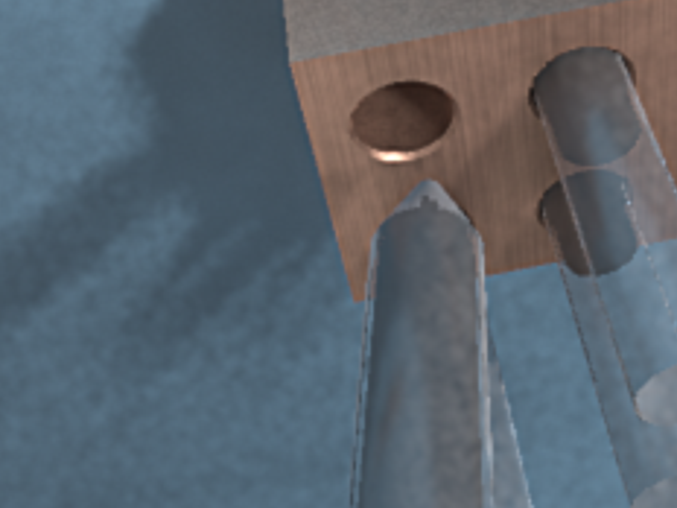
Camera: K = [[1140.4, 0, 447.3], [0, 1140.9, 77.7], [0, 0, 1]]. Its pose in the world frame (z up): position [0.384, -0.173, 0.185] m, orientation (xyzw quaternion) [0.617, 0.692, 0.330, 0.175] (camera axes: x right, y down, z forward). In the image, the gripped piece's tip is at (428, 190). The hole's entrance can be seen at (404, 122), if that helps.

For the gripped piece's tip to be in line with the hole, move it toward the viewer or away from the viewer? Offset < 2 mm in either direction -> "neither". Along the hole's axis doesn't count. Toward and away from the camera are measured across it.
away

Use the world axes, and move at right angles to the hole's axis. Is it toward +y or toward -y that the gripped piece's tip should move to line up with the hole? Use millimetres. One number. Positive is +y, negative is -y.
-0.3

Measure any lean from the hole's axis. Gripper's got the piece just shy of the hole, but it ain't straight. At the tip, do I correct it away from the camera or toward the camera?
Toward

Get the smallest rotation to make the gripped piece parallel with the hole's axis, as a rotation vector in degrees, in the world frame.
[-11, 10, 0]

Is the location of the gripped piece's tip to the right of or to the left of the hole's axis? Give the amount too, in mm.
1.5 mm right

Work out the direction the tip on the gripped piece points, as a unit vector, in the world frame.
[0.17, 0.20, -0.97]

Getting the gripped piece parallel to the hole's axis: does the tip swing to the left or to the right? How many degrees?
8° left

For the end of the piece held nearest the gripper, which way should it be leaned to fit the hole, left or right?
right

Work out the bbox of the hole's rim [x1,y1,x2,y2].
[353, 84, 454, 157]

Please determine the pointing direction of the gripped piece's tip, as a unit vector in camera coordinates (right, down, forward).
[0.00, -0.52, 0.86]

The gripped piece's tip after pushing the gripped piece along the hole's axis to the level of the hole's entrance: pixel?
(410, 103)

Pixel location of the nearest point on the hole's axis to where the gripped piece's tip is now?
(421, 209)

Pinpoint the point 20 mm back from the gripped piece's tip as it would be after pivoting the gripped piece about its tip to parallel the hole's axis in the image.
(451, 306)
